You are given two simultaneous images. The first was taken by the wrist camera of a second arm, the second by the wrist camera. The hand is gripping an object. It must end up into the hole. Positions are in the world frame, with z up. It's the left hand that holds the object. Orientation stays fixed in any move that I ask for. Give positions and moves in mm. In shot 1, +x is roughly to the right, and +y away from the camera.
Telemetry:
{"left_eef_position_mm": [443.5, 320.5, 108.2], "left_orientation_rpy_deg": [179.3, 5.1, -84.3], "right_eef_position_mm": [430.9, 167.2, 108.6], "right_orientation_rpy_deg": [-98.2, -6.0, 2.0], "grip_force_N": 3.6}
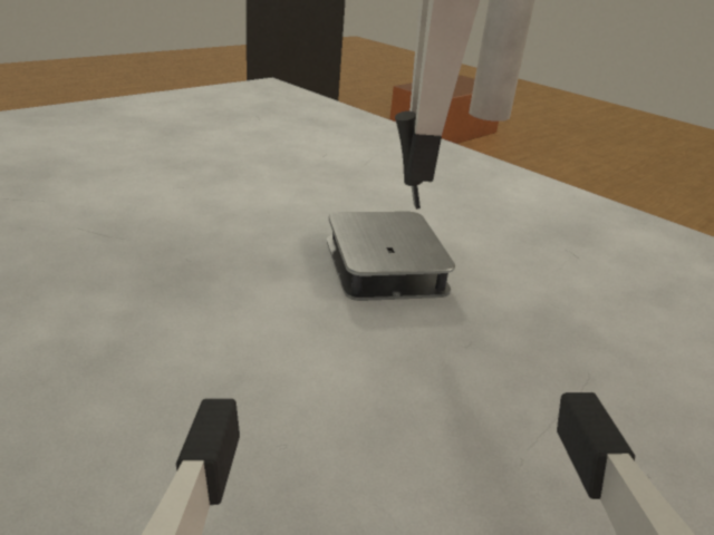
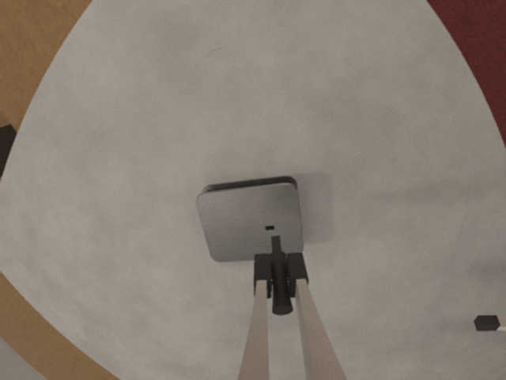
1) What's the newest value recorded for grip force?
3.6 N
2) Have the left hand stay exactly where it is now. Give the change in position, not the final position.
[0.0, 0.0, 0.0]
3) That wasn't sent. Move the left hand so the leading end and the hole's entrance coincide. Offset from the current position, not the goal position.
[-9.2, 3.7, -25.5]
